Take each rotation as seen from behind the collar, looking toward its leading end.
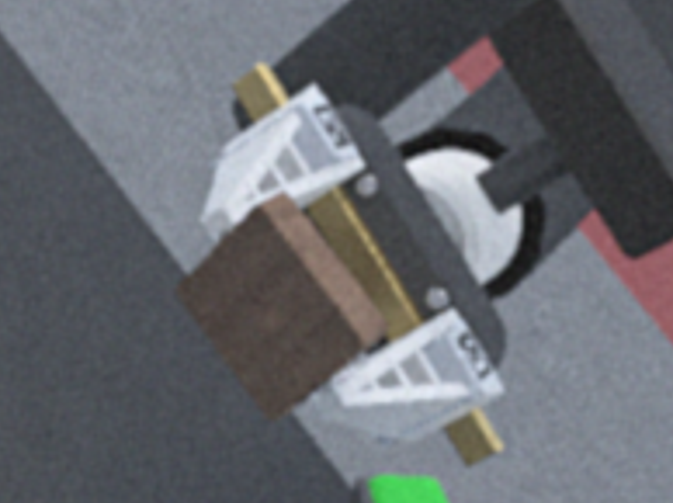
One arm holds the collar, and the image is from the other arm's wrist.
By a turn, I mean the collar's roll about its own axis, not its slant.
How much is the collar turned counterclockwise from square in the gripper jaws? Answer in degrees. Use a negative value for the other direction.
-8
